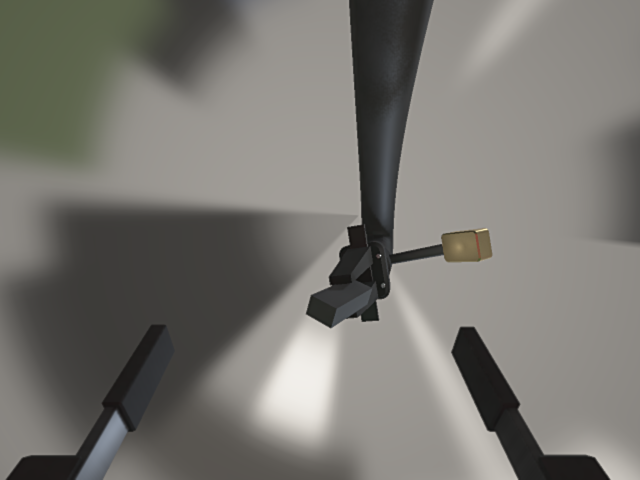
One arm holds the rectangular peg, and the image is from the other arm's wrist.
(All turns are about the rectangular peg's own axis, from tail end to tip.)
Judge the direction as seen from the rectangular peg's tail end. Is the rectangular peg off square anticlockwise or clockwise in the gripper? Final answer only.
Anticlockwise
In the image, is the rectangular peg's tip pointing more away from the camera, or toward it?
Toward
